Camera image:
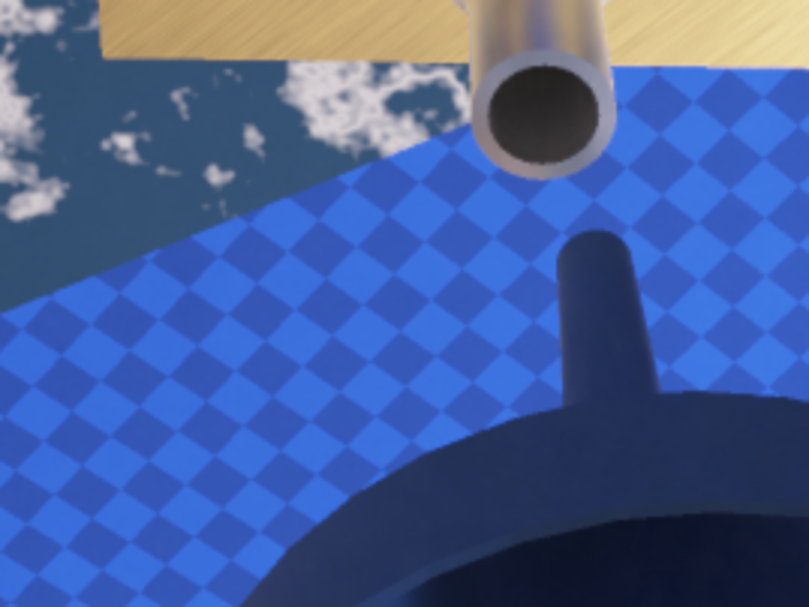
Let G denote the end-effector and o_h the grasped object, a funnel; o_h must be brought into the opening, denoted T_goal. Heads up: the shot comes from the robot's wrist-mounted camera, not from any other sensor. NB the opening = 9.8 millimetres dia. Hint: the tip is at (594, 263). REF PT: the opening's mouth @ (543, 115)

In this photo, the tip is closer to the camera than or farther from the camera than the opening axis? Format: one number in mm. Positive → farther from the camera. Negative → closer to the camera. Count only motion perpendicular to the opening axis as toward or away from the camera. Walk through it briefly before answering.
Tip at (594, 263), opening at (543, 115)
Gap along the axis ≈ 6.4 mm
Pushed straight in, it lands at (590, 226)
Its miss has a component of 114.8 px farther from the camera
Scale that way ≈ 9.85 px/mm
Offset = 114.8 / 9.85 = 11.7 mm
Answer: 11.7

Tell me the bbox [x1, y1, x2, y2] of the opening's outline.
[488, 65, 599, 164]

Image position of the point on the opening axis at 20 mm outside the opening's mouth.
(551, 229)

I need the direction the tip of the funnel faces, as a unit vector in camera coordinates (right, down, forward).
[-0.09, -0.43, 0.90]

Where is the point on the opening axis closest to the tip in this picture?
(545, 149)

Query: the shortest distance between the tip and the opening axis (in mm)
12.1 mm

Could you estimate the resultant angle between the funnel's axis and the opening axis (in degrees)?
1°
